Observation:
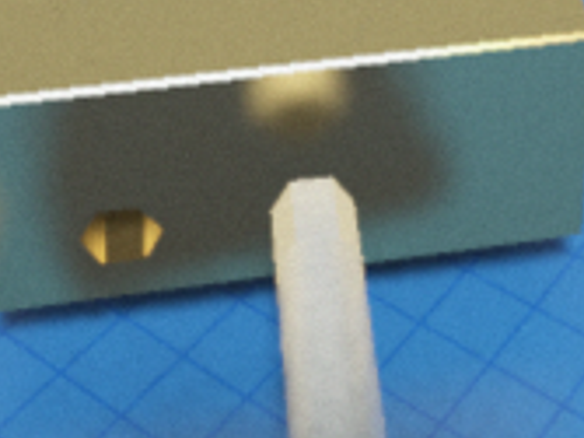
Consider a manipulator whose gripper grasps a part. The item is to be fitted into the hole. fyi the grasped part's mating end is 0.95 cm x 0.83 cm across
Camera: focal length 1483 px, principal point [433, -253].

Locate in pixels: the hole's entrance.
[121, 235]
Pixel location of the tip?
[312, 202]
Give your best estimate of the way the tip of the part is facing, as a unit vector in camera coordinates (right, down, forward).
[-0.15, -0.46, 0.87]
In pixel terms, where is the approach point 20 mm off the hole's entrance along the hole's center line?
[119, 372]
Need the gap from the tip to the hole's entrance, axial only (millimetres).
7.4
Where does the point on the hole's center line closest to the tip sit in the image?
[120, 283]
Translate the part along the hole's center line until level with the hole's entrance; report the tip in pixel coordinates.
[306, 158]
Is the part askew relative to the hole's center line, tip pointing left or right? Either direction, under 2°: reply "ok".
ok
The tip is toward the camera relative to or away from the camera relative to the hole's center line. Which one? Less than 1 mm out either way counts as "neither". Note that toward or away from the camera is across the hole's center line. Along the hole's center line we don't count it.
toward
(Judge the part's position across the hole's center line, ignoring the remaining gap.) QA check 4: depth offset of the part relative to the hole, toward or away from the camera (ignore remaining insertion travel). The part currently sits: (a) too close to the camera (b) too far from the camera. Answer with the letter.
a
